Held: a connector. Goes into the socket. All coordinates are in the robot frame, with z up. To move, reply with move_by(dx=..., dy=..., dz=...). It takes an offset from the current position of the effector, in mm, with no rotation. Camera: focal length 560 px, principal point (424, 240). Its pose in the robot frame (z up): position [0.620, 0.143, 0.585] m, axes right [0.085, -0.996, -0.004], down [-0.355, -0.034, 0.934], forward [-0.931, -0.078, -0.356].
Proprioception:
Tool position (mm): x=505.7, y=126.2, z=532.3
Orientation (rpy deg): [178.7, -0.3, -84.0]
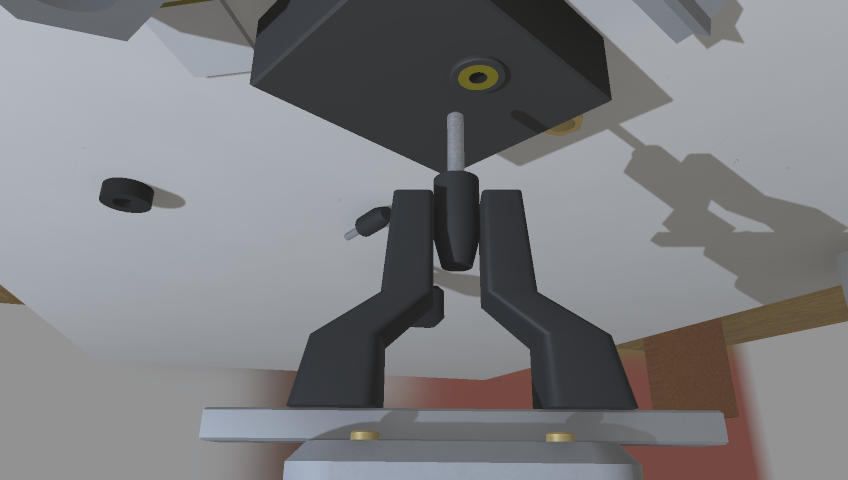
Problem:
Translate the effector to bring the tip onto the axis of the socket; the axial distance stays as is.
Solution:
move_by(dx=0.6, dy=-5.8, dz=0.0)
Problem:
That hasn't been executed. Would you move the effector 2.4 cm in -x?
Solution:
move_by(dx=-24.0, dy=0.0, dz=0.0)
